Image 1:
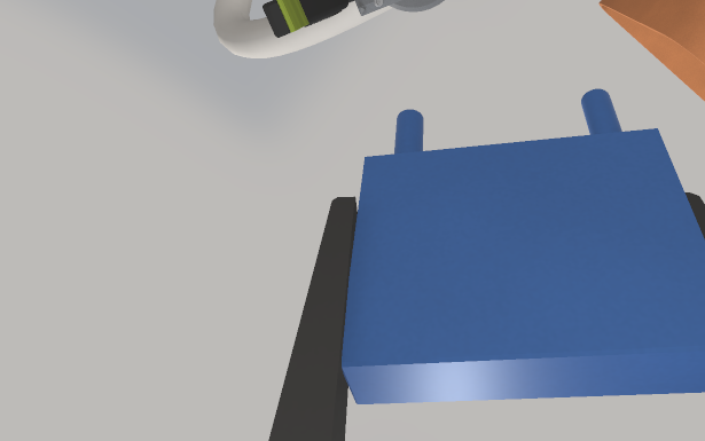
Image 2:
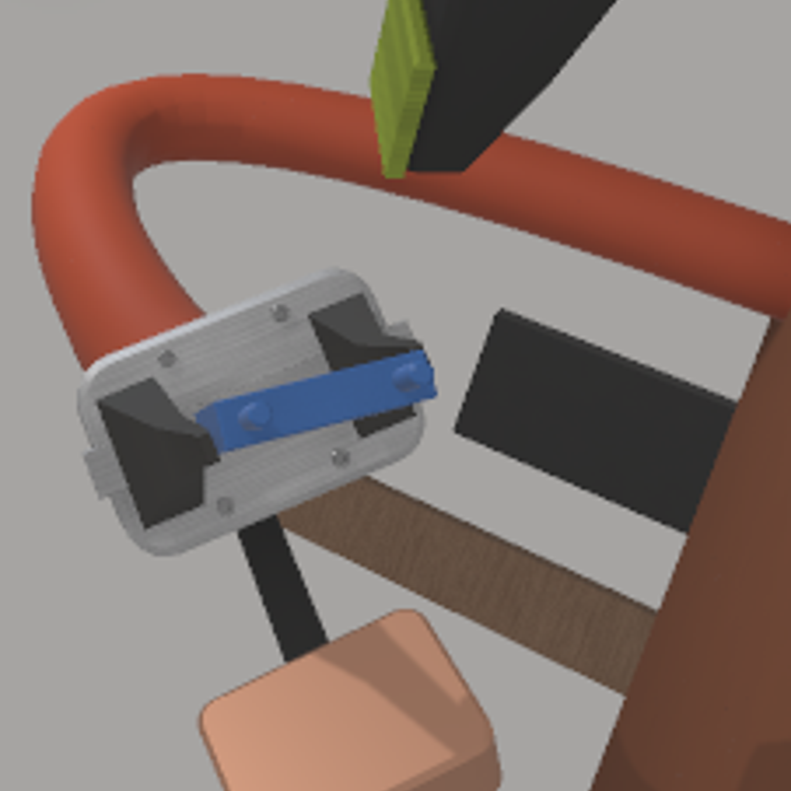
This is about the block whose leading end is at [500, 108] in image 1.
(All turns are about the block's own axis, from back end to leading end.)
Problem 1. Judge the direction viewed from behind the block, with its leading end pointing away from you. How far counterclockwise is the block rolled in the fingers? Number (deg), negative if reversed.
7.8

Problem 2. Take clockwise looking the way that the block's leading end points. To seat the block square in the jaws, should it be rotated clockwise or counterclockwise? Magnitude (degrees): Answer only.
Clockwise, 7.8°

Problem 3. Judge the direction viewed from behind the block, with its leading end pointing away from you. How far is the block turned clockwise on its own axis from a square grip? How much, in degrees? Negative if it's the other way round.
-7.8
